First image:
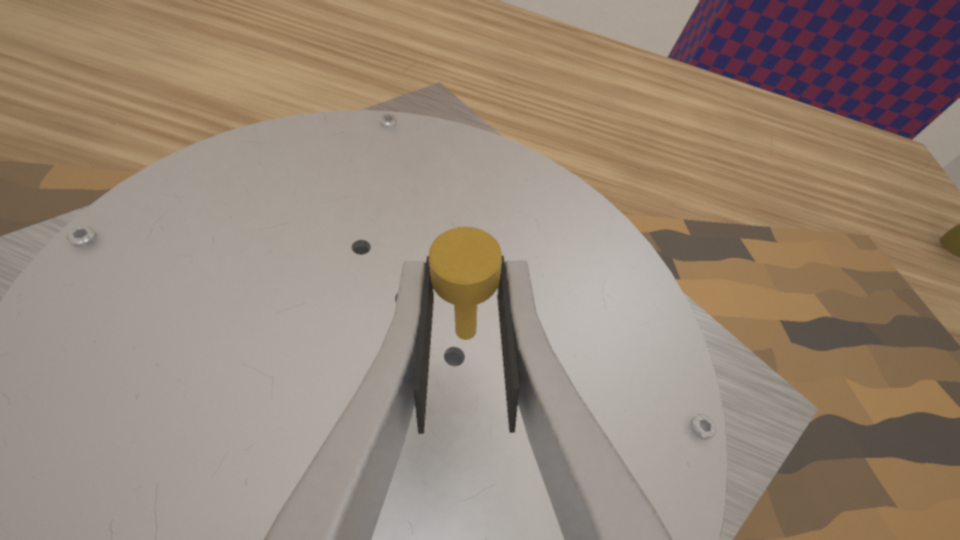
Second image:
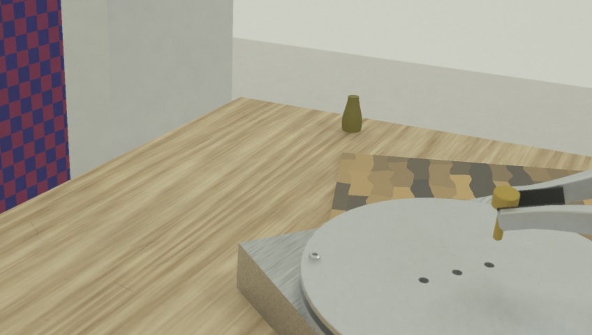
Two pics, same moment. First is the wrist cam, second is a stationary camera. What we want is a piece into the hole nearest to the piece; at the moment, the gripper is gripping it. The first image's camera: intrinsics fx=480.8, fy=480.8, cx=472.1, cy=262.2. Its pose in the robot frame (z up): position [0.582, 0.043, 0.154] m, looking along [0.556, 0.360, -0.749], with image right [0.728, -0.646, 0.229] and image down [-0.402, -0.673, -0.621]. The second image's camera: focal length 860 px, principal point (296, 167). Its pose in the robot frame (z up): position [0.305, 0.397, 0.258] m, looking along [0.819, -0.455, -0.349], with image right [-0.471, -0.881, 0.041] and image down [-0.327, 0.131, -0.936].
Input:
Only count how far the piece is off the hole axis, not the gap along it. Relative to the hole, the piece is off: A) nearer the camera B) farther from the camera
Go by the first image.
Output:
A

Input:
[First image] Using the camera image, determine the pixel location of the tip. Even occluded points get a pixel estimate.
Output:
(465, 331)

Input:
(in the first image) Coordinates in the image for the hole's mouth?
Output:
(454, 356)

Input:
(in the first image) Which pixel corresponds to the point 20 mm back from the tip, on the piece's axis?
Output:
(465, 287)

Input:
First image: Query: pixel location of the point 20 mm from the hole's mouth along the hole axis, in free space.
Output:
(464, 322)

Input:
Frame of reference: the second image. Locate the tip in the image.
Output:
(497, 238)

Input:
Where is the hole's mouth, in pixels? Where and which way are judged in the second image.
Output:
(489, 264)

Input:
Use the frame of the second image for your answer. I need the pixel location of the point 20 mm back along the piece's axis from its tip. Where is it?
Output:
(503, 210)

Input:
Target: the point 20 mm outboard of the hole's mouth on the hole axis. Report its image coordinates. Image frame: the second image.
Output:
(495, 235)

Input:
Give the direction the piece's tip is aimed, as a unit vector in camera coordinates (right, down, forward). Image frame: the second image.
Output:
[-0.04, 0.83, 0.55]

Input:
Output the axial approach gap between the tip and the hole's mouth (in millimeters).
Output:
17.6

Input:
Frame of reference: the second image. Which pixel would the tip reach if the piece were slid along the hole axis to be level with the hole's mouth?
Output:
(491, 264)

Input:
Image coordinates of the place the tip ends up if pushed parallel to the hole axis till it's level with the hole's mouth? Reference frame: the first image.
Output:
(456, 361)

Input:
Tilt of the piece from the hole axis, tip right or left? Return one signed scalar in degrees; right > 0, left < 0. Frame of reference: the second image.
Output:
0
